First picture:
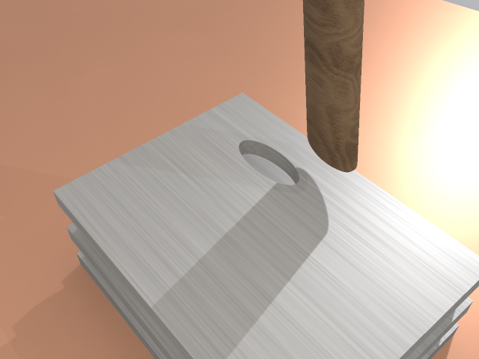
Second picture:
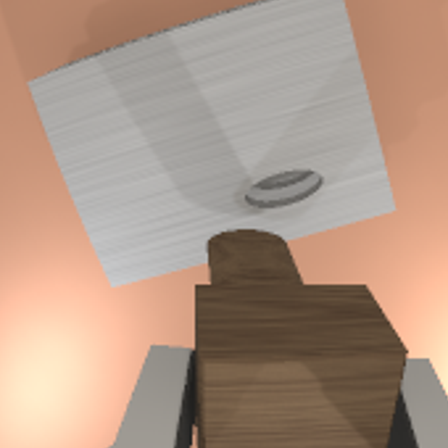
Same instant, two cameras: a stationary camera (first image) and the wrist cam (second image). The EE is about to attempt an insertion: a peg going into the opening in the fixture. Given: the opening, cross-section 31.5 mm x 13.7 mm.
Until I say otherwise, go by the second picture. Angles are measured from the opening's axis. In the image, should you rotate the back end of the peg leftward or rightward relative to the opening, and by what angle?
Leftward, 7.7°
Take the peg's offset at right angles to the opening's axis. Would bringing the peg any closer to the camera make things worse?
No
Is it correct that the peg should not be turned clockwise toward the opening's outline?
Yes
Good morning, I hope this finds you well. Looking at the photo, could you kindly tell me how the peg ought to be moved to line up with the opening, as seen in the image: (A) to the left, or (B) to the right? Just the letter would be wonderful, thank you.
B
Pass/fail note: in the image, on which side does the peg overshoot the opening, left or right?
Left
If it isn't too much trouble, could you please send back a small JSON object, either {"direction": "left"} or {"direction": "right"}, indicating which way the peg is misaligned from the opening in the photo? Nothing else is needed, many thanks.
{"direction": "left"}
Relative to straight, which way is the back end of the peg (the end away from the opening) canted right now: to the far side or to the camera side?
Camera side
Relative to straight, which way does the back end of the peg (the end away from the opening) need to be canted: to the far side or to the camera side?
Far side
